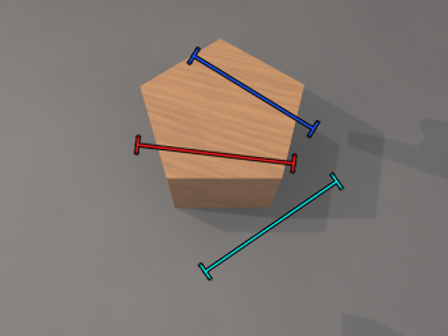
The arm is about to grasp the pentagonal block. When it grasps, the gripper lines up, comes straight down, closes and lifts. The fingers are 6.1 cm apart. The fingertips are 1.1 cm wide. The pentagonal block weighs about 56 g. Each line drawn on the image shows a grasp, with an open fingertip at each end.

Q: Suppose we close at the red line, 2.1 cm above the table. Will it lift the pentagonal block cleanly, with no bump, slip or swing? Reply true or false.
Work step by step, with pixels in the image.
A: Open fingertips: (137, 144) and (293, 163)
Way in: clear.
The fingers overlap it by 1.5 cm from their tips.
Width at the pads: 5.1 cm
Once gripped, the pads press on it about 20° from head-on.
Weight: about 56 g
Center of mass: (221, 130), 1.2 cm horizontally from the middle of where it's gripped
The pads can hold that.
Answer: true
